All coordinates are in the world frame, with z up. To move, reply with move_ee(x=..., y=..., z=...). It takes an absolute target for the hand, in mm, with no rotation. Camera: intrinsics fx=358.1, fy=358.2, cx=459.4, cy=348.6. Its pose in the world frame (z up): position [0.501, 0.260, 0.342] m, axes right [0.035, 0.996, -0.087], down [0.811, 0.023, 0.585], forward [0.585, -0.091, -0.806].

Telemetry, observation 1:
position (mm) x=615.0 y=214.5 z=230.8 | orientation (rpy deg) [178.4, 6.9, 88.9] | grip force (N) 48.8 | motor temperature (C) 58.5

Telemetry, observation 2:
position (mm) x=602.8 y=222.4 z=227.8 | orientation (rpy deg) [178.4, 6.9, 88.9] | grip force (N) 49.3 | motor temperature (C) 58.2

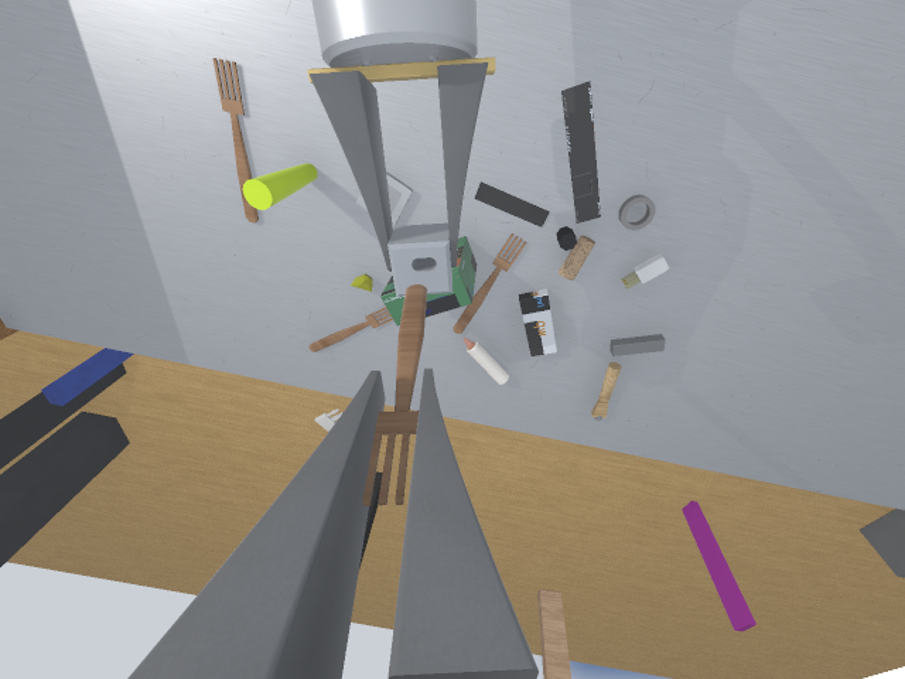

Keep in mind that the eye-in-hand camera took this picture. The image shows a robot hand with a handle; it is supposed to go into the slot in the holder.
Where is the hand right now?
x=602.8 y=222.4 z=227.8
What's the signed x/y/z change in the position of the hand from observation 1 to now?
x=-12.2 y=7.9 z=-3.0
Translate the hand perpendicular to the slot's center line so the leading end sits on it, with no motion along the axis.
move_ee(x=592.3, y=227.2, z=226.9)
